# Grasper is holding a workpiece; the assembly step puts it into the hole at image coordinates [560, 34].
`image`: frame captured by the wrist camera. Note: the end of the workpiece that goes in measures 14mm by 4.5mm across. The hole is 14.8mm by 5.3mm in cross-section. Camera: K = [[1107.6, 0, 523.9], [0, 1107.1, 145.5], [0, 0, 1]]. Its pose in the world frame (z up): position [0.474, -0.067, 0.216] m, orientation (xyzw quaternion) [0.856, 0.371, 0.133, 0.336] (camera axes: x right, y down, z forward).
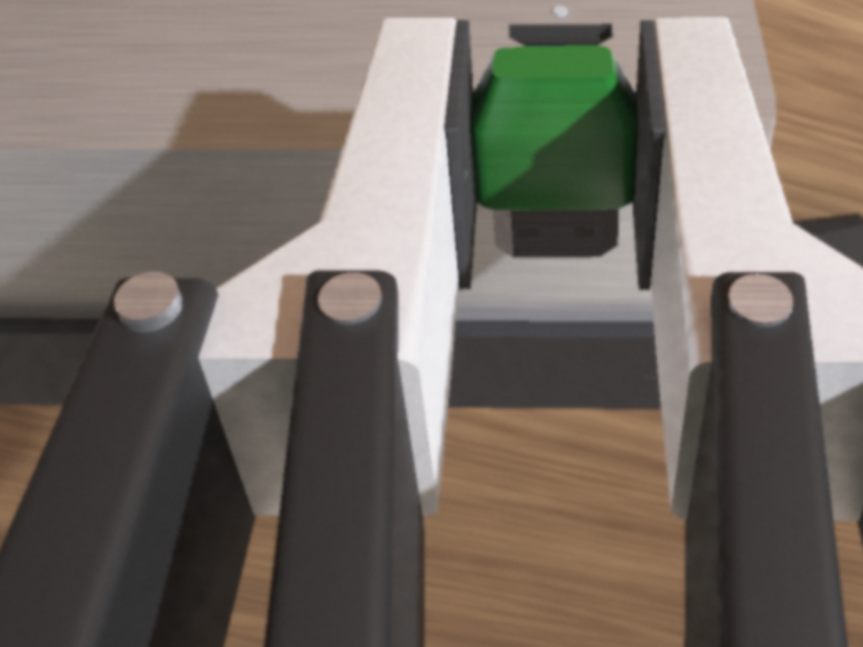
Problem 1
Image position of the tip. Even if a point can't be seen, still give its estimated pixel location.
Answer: (556, 244)

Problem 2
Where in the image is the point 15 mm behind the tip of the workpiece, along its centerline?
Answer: (554, 146)

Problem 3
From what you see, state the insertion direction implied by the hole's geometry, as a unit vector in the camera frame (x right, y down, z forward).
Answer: [0.02, 0.74, 0.67]

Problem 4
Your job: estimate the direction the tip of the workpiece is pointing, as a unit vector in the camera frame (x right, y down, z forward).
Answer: [0.04, 0.75, 0.66]

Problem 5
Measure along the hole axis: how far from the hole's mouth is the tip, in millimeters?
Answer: 0 mm

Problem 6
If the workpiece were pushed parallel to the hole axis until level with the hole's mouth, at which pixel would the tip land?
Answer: (556, 246)

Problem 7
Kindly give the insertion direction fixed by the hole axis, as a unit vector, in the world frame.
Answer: [0.74, -0.68, 0.00]

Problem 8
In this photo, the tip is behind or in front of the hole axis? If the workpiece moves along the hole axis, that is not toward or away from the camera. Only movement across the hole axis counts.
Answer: in front

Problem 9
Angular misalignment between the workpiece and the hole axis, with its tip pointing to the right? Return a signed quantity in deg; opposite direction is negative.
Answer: 1

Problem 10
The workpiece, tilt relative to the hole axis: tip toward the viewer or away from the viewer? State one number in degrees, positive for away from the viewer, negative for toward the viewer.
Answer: -1

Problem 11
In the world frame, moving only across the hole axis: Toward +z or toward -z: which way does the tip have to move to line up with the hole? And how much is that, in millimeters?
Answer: -z, 41 mm

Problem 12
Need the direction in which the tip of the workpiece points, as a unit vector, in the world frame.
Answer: [0.75, -0.66, 0.01]
